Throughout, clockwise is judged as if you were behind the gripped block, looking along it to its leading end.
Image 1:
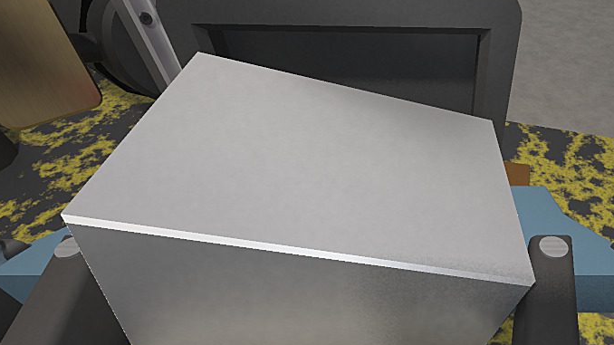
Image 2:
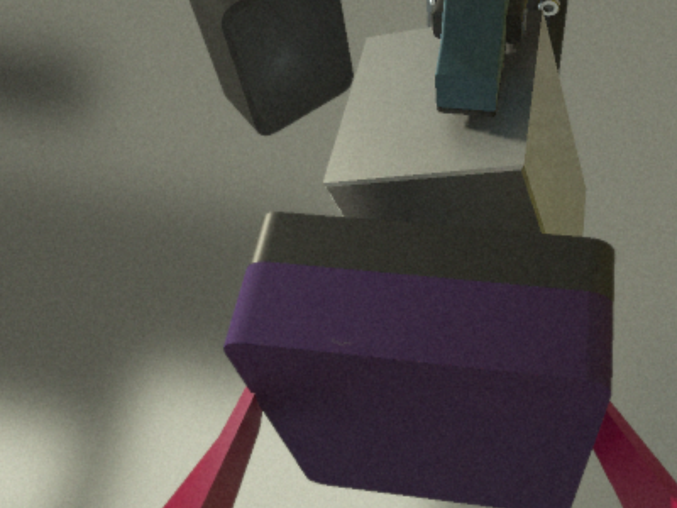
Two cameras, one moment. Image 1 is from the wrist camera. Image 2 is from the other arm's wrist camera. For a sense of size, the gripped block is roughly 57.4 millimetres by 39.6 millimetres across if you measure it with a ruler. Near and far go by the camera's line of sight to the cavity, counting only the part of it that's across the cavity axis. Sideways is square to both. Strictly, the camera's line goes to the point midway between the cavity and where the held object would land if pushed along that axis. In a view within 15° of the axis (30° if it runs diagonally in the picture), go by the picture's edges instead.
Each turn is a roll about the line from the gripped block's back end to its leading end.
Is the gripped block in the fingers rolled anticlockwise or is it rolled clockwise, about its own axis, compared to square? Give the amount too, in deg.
15° clockwise
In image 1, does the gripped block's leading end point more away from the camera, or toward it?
Away
